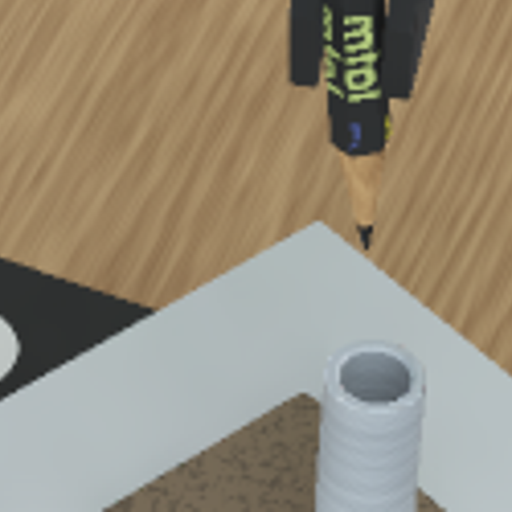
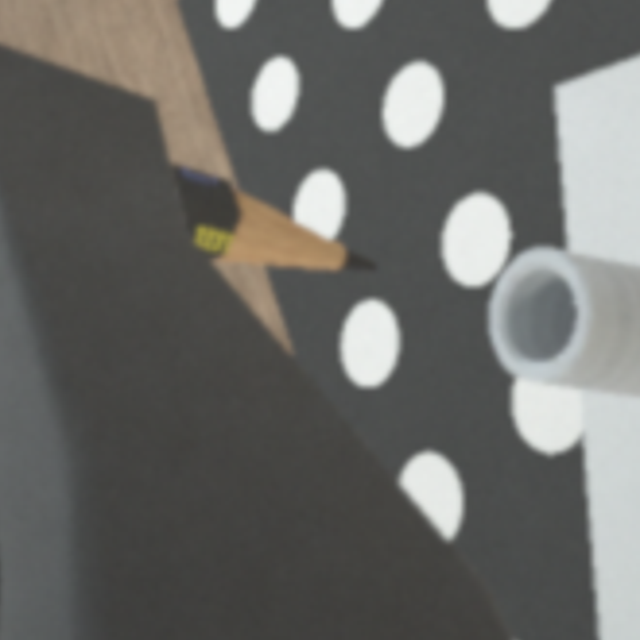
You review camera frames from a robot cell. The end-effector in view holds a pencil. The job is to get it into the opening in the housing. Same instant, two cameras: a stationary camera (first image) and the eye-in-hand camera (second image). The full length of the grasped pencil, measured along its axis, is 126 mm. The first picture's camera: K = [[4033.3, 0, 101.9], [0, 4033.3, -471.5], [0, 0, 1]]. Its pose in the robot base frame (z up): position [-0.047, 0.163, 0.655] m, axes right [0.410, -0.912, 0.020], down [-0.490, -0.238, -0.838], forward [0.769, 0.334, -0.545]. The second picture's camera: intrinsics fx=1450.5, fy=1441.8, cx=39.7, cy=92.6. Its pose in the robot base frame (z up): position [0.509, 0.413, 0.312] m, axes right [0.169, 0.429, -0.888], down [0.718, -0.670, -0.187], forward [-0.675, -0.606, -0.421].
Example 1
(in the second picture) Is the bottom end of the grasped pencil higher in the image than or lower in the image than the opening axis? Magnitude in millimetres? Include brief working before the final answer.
Leading end at (373, 267), opening at (536, 314)
Gap along the axis ≈ 27.7 mm
Pushed straight in, it lands at (550, 297)
Its miss has a component of 19.4 px up in the image
Scale that way ≈ 8.0 px/mm
Offset = 19.4 / 8.0 = 2.4 mm
So: 2.4 mm higher
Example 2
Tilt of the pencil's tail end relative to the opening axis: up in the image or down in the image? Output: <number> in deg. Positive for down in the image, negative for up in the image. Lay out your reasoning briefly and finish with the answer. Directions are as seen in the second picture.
Leading end at (373, 267)
20 mm back along its center line: (238, 228)
If it were straight, that would be at (230, 242)
The difference has a component of 14.8 px up in the image
At about 9.04 px/mm, that's 14.8 / 9.04 = 1.6 mm
Its tail end leans asin(1.6 / 20) = 5° that way, so its leading end points down in the image
So: -5
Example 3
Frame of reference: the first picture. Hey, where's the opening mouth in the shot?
(375, 374)
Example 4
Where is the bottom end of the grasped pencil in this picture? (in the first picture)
(366, 247)
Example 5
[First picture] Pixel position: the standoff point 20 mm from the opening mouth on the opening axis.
(382, 285)
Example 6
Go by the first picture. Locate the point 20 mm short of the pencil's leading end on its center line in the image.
(361, 153)
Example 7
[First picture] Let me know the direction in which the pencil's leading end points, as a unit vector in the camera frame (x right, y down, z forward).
[0.07, 0.84, 0.53]
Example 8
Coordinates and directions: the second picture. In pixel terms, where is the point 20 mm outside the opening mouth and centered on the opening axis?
(412, 294)
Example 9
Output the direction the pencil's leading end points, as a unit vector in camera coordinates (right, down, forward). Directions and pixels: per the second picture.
[0.85, 0.27, 0.45]
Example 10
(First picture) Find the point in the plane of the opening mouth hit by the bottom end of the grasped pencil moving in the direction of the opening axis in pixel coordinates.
(357, 370)
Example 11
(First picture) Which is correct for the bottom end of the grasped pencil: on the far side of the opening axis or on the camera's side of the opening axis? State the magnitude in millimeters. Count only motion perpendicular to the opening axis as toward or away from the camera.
0.4 mm to the far side
